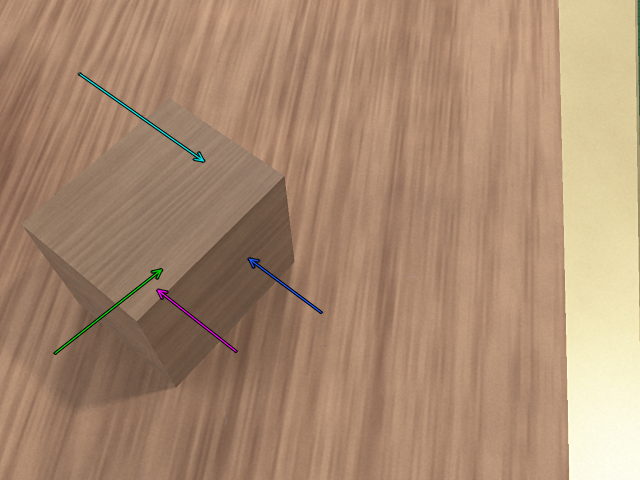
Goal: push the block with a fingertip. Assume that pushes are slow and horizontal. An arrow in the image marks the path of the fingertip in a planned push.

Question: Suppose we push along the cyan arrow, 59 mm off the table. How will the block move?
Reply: It slides, and turns clockwise by about 20° (seen from above).
